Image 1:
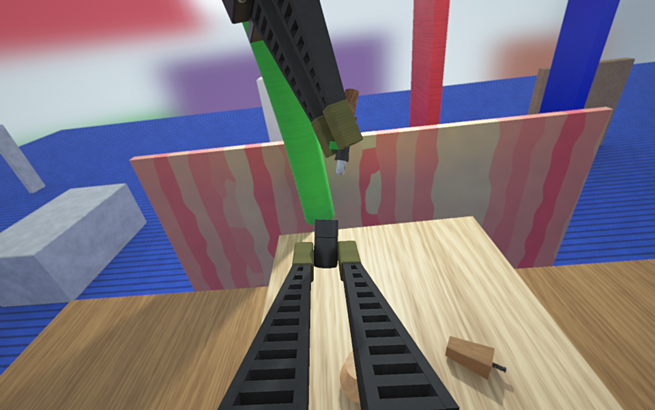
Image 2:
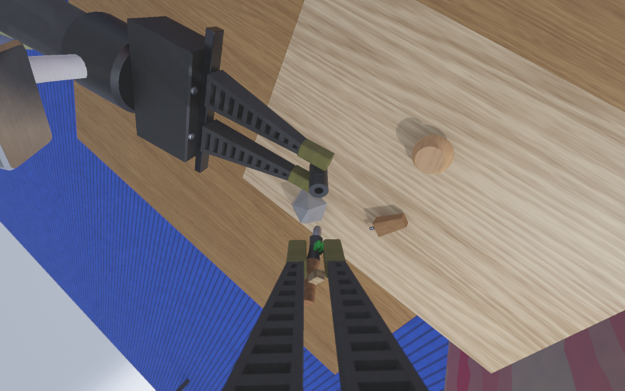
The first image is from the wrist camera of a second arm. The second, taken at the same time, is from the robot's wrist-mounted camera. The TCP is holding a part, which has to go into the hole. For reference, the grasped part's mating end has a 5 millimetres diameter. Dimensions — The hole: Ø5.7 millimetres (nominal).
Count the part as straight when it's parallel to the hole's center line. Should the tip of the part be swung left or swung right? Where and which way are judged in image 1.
It should be swung right.
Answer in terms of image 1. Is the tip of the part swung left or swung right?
It's swung left.
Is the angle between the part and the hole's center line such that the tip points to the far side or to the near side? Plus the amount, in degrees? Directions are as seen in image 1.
5.1° to the far side
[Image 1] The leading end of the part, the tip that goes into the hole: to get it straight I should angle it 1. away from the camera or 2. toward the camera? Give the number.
2
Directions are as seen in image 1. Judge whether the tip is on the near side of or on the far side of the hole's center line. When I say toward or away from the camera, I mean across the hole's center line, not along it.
Far side
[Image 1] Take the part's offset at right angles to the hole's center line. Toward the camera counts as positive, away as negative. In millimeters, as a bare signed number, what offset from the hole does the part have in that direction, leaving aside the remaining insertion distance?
-1.7
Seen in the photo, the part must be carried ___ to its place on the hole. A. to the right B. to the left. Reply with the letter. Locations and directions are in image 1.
B
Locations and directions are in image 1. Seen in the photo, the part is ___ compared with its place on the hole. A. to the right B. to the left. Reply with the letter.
A
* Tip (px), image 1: (339, 175)
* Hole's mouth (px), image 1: (326, 219)
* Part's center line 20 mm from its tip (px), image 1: (345, 136)
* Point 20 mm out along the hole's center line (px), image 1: (327, 180)
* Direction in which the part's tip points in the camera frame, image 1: [-0.15, 0.99, 0.05]
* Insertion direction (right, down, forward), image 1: [-0.03, 1.00, -0.04]
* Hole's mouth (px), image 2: (318, 190)
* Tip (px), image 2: (317, 227)
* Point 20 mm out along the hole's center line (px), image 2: (319, 215)
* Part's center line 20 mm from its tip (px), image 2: (313, 258)
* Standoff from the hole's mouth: 23.4 mm
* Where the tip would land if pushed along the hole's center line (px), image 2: (317, 197)
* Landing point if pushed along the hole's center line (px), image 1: (338, 219)
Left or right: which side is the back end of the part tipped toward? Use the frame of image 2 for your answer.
Left
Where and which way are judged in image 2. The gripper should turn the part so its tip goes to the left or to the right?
So the tip goes to the left.
